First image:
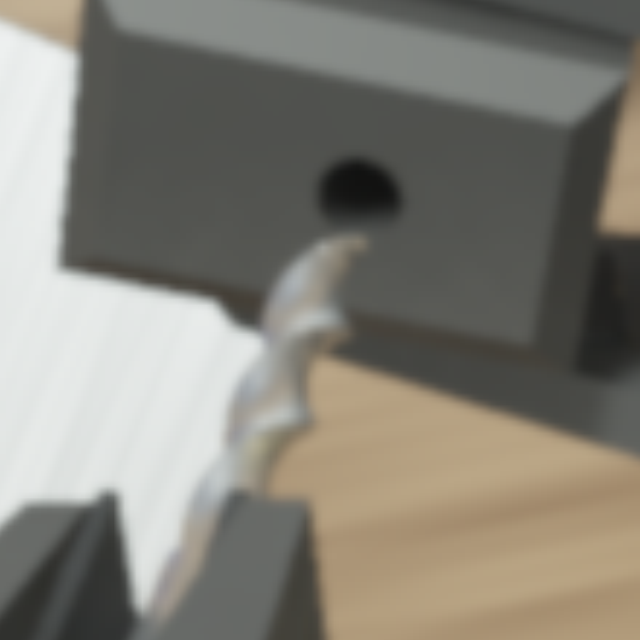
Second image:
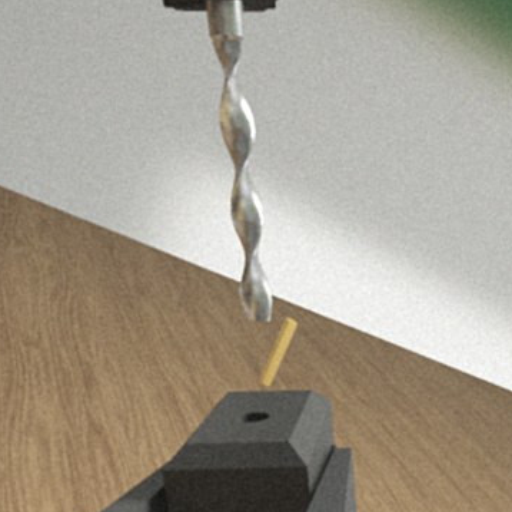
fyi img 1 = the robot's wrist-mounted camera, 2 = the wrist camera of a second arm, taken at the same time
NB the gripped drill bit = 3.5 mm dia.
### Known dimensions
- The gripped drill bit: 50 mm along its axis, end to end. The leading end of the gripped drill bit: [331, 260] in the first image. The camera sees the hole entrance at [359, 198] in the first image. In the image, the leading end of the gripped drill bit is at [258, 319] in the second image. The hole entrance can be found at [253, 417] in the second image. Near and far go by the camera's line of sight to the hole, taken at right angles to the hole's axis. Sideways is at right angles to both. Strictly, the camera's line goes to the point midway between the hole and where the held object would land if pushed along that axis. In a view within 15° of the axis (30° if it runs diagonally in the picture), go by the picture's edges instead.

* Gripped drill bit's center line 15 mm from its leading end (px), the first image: [273, 415]
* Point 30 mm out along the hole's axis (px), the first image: [247, 498]
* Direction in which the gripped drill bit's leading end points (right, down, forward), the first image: [-0.02, -0.50, 0.87]
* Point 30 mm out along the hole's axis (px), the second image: [220, 145]
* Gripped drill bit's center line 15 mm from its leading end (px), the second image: [242, 178]
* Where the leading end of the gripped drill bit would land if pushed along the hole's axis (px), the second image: [269, 417]
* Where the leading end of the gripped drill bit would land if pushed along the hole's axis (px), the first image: [369, 159]

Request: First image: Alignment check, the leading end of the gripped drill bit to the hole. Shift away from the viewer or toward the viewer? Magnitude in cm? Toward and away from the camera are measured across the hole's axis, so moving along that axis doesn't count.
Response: 0.2 cm away

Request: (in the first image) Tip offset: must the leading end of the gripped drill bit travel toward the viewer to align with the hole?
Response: No

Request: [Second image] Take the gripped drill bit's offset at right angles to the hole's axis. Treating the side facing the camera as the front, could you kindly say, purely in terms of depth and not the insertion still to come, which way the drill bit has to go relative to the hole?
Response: Toward the back
